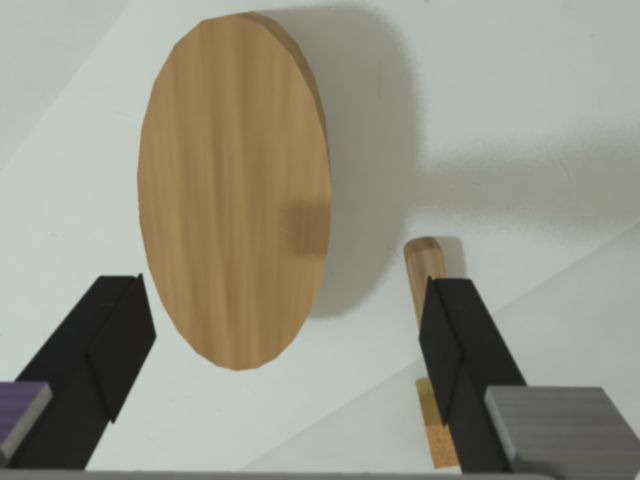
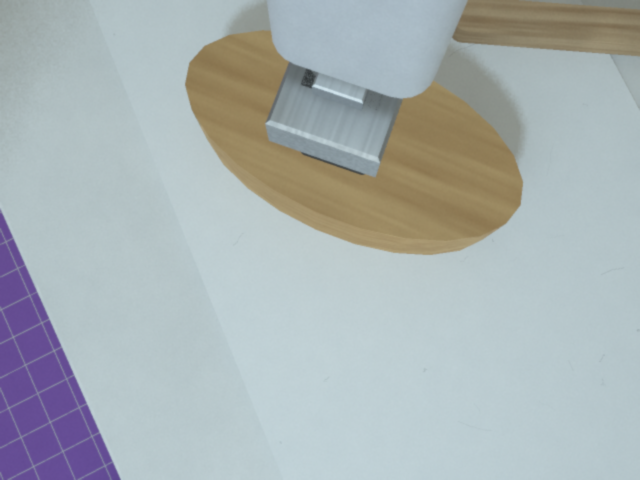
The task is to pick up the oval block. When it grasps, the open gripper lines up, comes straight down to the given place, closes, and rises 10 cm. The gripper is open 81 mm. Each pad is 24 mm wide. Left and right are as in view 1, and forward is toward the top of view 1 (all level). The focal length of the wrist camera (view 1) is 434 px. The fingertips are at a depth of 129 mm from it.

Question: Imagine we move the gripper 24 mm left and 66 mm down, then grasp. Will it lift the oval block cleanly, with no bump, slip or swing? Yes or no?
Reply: Yes
